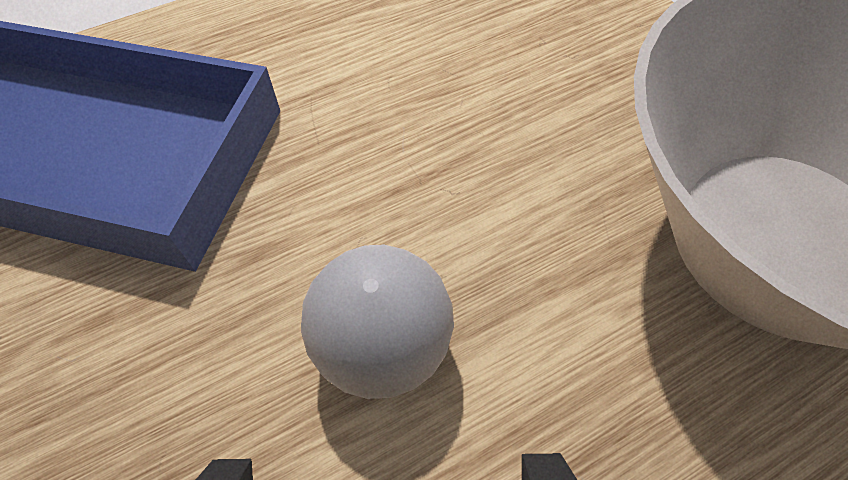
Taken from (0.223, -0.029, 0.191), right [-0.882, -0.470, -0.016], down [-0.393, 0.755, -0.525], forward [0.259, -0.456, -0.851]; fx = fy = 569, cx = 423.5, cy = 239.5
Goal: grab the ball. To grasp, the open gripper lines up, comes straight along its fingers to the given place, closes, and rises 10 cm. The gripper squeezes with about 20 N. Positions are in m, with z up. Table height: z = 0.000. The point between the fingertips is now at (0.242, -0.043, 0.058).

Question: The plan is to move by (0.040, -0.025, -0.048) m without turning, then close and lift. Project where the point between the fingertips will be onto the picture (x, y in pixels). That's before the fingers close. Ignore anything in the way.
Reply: (330, 367)

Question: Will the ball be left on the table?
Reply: Yes.

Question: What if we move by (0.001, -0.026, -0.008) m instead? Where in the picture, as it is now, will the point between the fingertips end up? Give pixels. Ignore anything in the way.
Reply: (439, 382)

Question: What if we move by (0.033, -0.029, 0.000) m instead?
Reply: (332, 305)

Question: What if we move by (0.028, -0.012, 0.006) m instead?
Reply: (308, 364)
